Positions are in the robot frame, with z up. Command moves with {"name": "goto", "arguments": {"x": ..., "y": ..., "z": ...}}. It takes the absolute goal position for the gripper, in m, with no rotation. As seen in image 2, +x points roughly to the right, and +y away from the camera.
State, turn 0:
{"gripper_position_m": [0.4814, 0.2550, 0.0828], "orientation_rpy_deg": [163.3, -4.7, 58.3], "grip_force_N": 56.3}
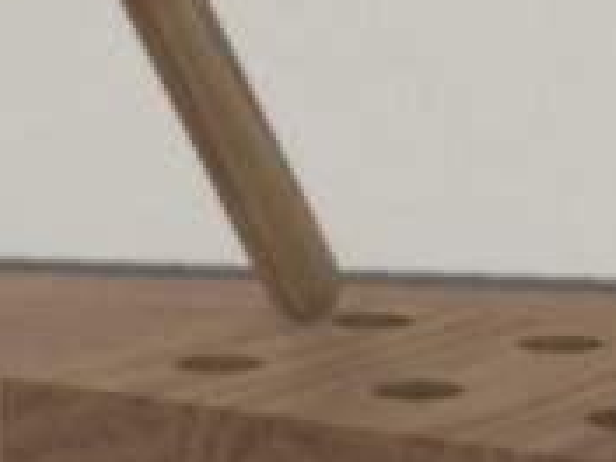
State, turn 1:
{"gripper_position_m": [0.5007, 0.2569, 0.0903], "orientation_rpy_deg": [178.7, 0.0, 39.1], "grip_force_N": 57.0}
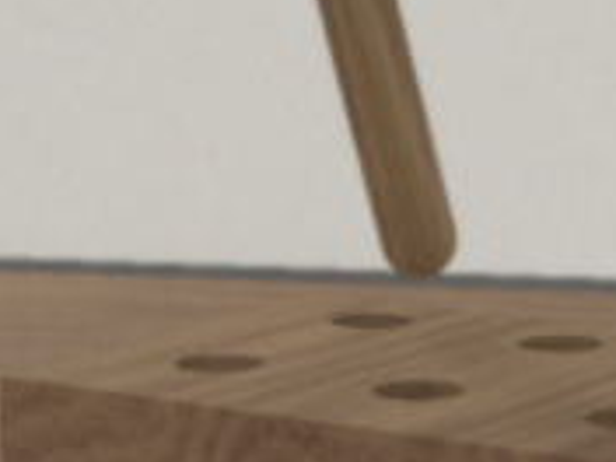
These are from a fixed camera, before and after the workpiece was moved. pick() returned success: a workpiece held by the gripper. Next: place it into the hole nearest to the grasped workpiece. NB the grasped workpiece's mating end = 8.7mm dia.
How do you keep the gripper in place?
{"name": "goto", "arguments": {"x": 0.5007, "y": 0.2569, "z": 0.0903}}
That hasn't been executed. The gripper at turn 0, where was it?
[0.4814, 0.2550, 0.0828]
